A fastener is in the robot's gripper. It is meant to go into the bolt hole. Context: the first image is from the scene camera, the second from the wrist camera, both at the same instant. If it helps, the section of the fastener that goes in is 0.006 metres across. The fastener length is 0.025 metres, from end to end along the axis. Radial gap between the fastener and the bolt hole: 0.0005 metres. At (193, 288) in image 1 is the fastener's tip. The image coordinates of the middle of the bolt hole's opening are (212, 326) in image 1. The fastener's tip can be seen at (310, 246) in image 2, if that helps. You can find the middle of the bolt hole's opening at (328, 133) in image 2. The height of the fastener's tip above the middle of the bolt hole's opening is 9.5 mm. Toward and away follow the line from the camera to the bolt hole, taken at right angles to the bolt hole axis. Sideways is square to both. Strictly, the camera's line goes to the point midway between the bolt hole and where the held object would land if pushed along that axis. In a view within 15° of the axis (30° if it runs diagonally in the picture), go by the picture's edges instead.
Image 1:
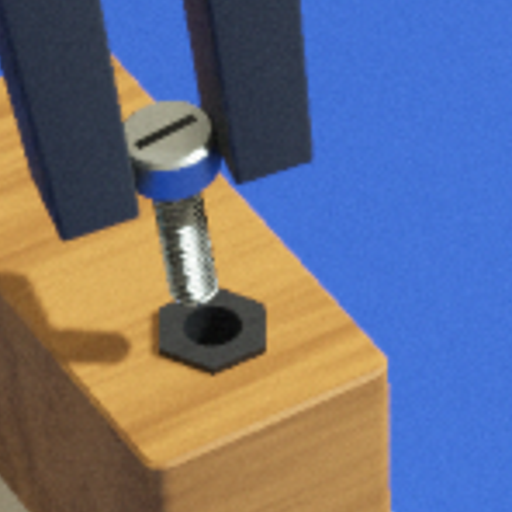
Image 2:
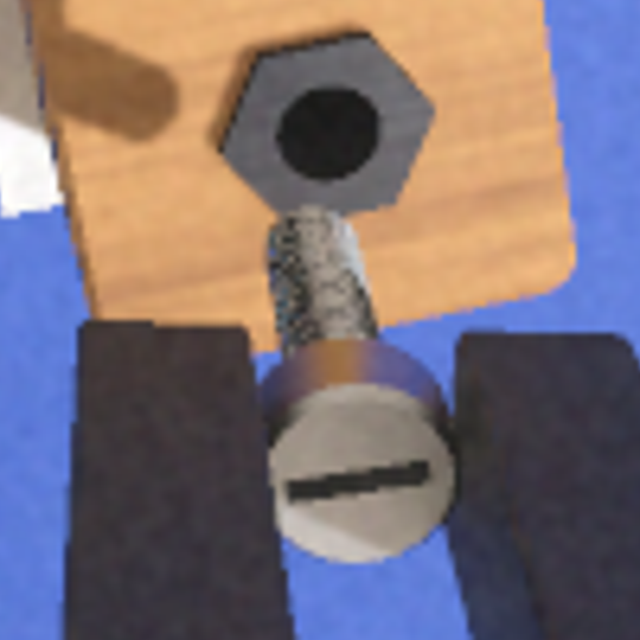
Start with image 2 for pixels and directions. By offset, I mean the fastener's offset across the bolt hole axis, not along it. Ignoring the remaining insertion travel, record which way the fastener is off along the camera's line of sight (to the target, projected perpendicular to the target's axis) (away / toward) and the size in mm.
Away, 1 mm
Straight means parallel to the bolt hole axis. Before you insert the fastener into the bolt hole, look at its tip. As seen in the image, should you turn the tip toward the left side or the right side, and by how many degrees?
The left side, 5 degrees
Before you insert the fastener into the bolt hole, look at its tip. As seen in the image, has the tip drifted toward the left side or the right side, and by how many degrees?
The right side, 5 degrees
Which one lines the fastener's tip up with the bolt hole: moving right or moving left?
right
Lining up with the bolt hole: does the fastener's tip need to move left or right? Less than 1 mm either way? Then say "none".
right
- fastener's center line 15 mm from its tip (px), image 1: (177, 195)
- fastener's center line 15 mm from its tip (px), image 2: (337, 378)
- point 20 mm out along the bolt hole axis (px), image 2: (399, 288)
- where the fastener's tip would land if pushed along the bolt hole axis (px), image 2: (281, 175)
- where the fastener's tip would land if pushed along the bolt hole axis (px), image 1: (196, 348)
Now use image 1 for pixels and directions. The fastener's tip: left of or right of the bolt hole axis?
left
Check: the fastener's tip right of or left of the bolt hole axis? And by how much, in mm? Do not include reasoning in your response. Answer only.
2 mm left
